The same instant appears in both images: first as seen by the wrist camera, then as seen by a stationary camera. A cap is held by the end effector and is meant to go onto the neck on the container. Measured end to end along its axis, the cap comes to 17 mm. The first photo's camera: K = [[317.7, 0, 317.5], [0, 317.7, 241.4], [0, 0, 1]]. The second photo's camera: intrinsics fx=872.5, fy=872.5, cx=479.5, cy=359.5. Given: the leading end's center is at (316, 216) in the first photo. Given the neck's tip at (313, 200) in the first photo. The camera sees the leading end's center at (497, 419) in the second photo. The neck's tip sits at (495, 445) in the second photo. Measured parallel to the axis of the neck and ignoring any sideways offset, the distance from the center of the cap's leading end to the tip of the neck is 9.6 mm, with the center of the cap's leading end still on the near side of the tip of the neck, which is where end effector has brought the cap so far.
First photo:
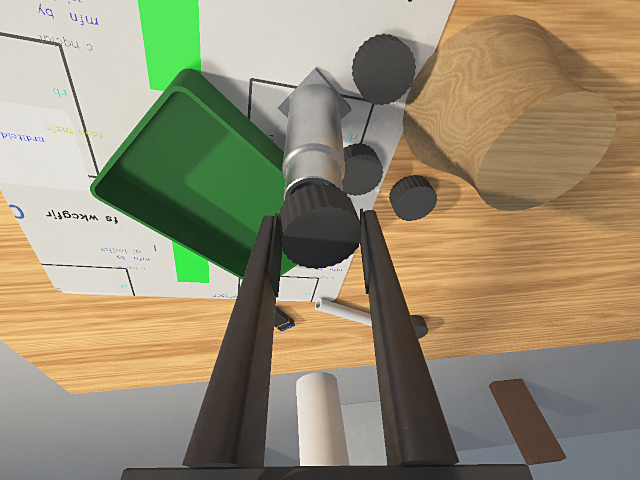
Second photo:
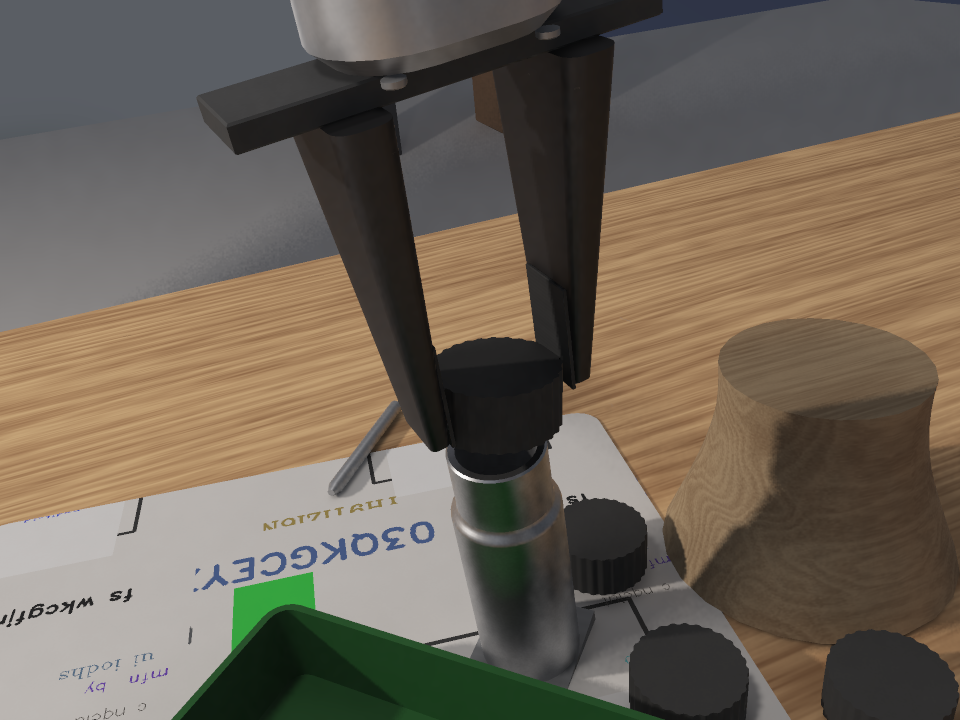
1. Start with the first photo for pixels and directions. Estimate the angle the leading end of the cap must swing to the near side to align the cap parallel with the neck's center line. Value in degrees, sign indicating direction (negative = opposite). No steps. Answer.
7
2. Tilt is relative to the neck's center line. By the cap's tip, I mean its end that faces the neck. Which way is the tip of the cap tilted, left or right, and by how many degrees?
Left, 9 degrees
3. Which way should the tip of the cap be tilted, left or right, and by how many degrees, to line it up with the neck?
Right, 9 degrees
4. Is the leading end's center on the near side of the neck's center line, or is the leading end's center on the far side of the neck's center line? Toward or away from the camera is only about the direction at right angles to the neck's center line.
far side
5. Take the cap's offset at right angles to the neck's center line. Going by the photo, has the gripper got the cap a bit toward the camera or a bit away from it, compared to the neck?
A bit away from the camera, 1 mm.
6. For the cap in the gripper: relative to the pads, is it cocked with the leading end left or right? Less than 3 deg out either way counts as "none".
left
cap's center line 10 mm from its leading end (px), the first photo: (320, 230)
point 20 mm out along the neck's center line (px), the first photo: (313, 231)
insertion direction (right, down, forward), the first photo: [0.00, -0.76, 0.65]
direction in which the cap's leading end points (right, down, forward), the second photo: [0.04, 0.89, 0.45]
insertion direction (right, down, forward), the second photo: [0.14, 0.80, 0.59]
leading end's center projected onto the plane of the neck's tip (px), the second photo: (502, 445)
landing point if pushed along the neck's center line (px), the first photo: (316, 202)
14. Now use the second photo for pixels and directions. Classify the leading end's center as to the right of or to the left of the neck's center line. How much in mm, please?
2 mm right
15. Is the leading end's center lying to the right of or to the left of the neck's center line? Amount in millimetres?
2 mm right
